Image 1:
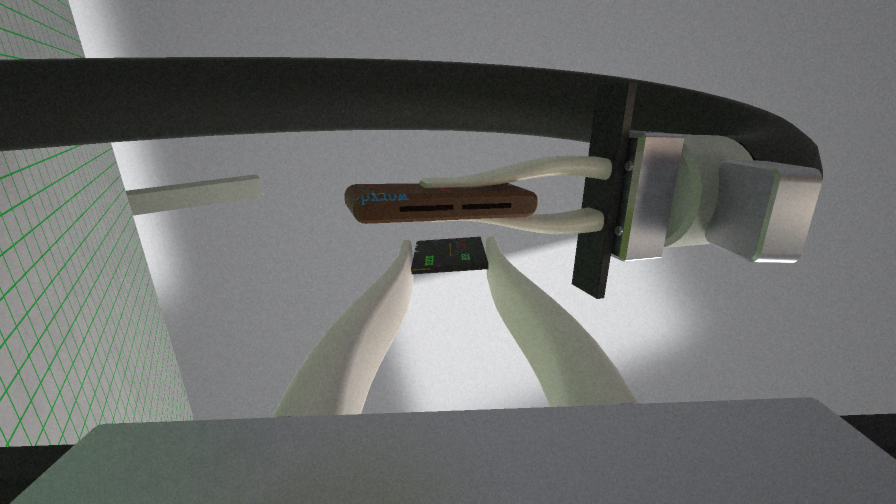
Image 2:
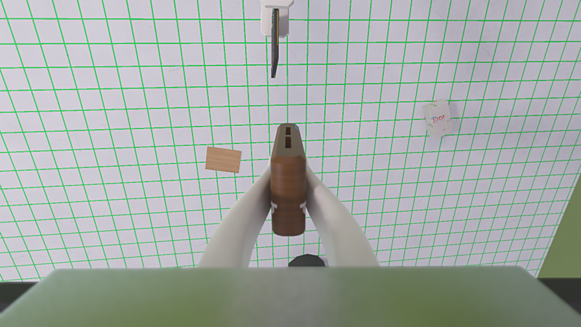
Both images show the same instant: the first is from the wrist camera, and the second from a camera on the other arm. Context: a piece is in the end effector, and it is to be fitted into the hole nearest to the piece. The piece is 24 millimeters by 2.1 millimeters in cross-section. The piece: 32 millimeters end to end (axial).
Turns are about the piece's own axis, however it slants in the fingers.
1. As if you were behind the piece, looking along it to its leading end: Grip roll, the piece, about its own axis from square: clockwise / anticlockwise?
anticlockwise
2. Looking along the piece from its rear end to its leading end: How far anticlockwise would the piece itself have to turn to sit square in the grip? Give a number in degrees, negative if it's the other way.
-2
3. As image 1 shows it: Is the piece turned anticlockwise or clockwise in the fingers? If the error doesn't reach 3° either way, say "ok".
ok
